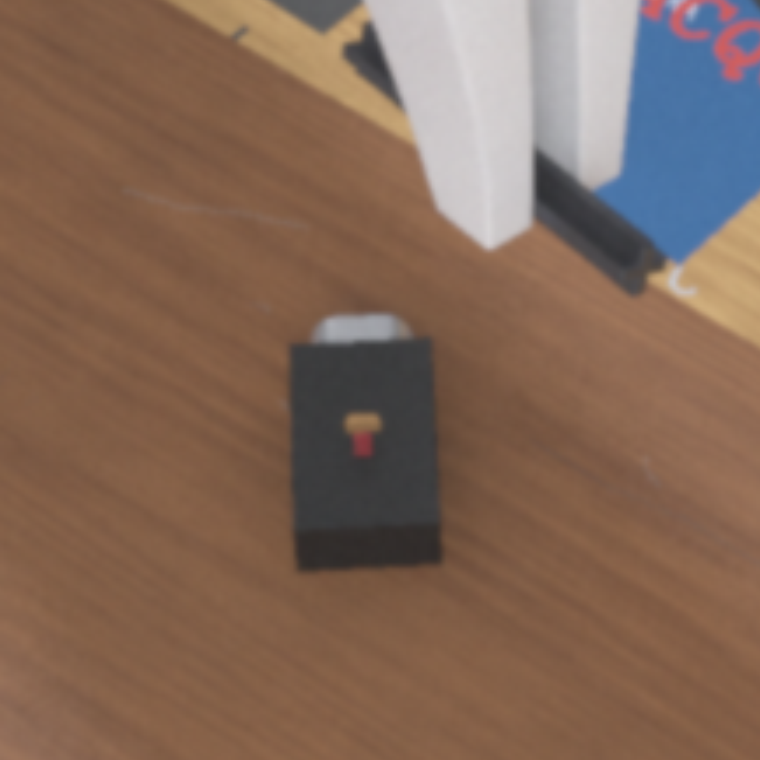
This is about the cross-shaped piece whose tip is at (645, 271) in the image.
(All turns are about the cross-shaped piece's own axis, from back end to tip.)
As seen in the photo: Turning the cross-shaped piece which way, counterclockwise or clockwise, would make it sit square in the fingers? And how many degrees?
counterclockwise, 19 degrees

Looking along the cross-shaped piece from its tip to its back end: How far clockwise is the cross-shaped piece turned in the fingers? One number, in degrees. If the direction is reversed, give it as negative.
+19
